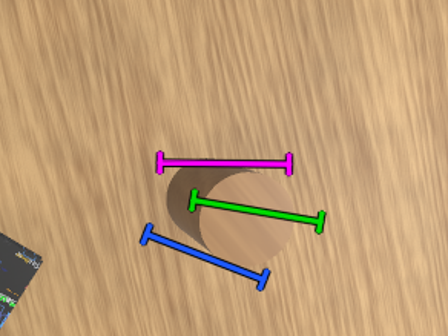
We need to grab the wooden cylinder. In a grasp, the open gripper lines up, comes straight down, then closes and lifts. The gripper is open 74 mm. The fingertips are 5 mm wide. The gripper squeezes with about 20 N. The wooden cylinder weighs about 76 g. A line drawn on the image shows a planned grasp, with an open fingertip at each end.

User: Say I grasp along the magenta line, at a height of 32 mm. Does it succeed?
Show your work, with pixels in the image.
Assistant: Open fingertips: [160, 162] and [289, 164]
Way in: clear.
The fingers overlap it by 33 mm from their tips.
They only catch its edge, so the first finger pushes it aside.
Answer: No.
